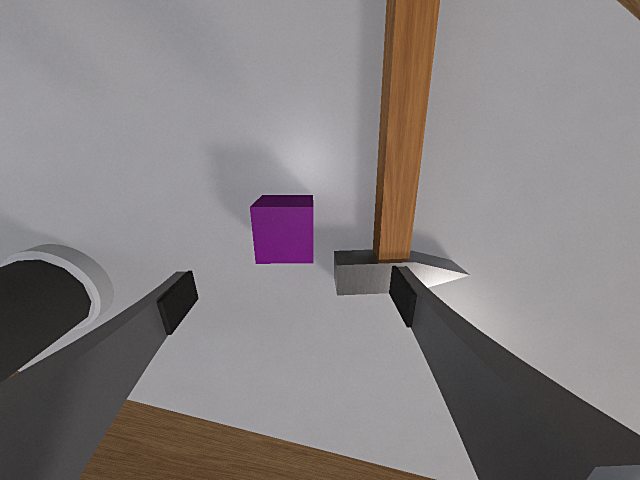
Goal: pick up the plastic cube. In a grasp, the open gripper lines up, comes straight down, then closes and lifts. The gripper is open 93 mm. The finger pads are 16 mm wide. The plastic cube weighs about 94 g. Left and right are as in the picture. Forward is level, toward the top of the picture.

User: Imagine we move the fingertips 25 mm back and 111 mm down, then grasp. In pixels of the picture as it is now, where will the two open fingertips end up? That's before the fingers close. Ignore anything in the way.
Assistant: [254, 244] and [351, 242]

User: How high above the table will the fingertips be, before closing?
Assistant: 11 mm

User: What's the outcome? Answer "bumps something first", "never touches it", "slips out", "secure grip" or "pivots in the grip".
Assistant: secure grip
